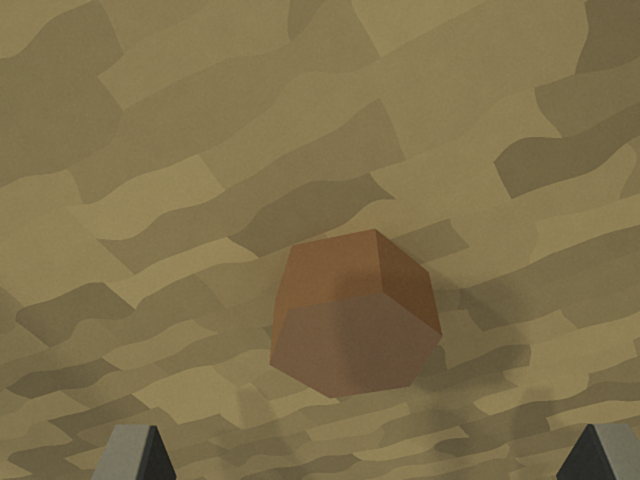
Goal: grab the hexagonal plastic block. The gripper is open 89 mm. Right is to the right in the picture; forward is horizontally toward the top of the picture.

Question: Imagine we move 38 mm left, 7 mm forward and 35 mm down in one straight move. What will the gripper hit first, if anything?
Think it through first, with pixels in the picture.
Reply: Path of the gripper's tip: [368, 451] to [216, 312]
Height above the table: 48 mm to 13 mm
After 38 mm, a finger hits the hexagonal plastic block at [435, 330].
Answer: The hexagonal plastic block

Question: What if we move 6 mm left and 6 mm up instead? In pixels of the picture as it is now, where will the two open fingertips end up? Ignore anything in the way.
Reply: [131, 479] and [550, 478]
